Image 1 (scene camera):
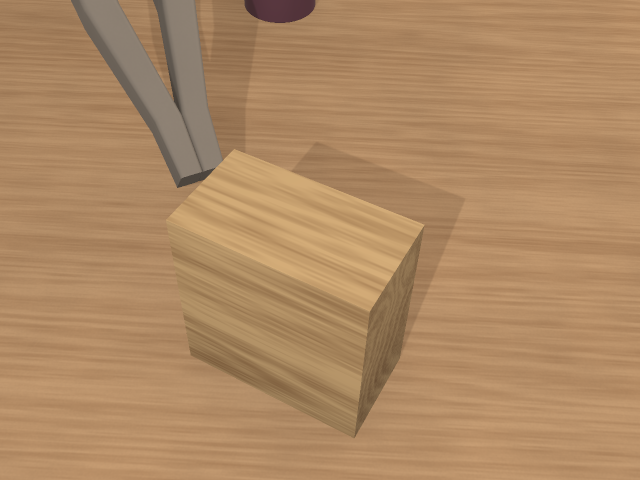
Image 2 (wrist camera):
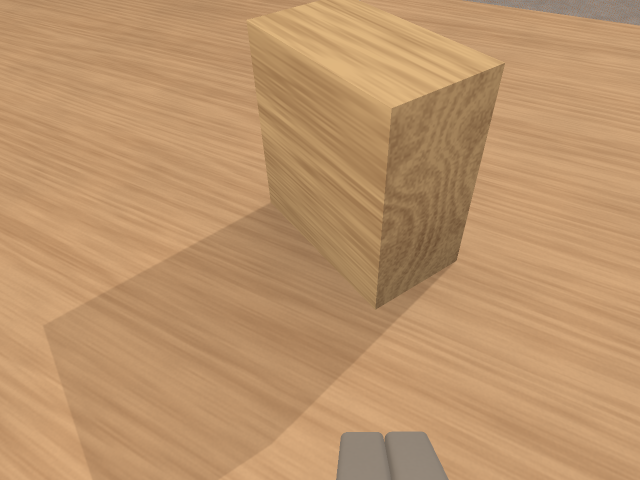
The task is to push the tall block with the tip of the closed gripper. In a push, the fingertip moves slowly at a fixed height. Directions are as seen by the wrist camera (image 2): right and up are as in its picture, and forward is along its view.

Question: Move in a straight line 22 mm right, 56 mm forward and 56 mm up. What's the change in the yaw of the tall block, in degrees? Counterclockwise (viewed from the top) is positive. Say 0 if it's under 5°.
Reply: 20
